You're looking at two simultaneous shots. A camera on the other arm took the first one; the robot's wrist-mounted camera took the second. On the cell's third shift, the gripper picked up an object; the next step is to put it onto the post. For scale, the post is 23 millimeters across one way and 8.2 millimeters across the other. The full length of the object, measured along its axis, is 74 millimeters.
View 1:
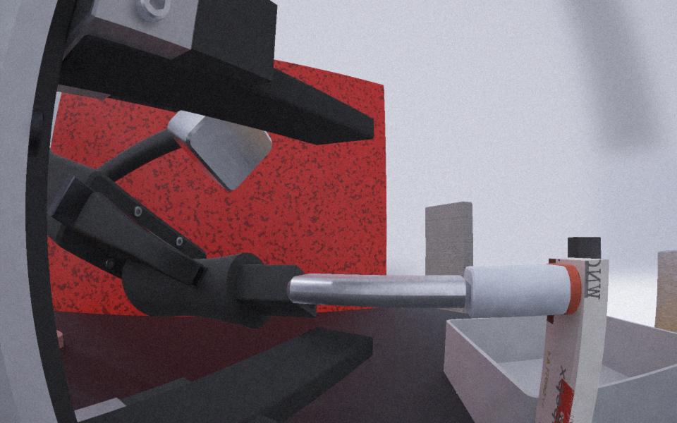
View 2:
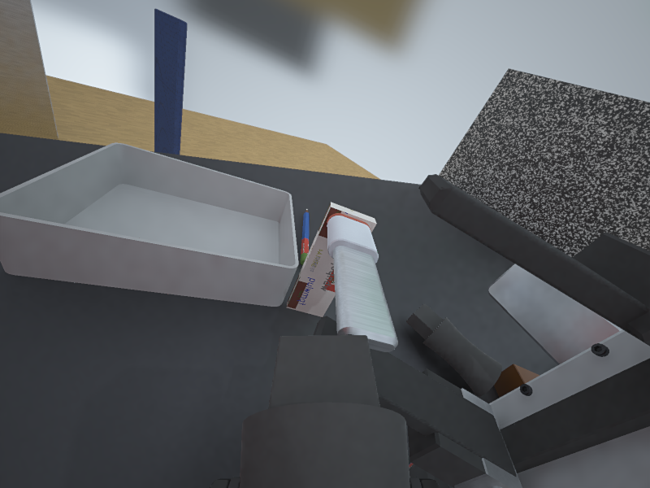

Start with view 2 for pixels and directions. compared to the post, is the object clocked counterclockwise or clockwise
counterclockwise

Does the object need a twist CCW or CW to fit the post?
It needs a 22° twist CW.

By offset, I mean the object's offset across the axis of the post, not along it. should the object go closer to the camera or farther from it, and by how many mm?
farther from the camera, 3.5 mm

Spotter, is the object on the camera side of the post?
Yes

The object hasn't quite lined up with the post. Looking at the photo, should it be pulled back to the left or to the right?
It should be pulled back to the right.

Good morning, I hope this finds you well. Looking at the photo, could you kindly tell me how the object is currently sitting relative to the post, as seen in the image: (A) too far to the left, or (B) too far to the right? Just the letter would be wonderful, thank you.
A

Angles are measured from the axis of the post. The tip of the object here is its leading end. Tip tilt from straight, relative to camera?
2° toward the camera.

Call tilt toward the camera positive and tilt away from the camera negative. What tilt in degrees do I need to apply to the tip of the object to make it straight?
-2°
